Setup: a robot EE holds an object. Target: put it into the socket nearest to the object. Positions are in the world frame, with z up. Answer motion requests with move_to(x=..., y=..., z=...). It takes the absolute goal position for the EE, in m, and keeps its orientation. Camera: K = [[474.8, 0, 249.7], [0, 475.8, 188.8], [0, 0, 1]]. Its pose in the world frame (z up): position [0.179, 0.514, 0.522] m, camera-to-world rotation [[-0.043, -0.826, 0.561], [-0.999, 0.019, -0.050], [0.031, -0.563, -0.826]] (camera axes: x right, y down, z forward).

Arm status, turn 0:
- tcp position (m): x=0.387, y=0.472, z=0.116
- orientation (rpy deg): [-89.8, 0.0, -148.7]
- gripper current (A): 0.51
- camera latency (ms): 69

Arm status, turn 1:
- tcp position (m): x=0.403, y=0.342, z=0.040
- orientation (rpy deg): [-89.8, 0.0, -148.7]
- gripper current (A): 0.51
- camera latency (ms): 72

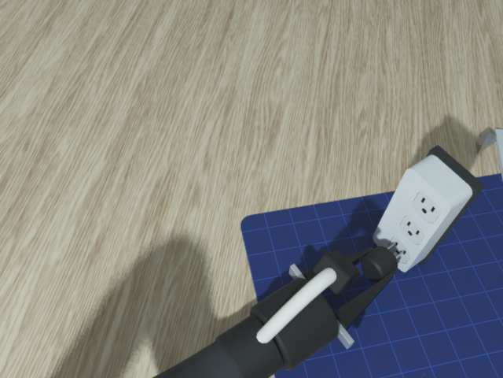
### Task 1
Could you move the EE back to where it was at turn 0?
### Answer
move_to(x=0.387, y=0.472, z=0.116)
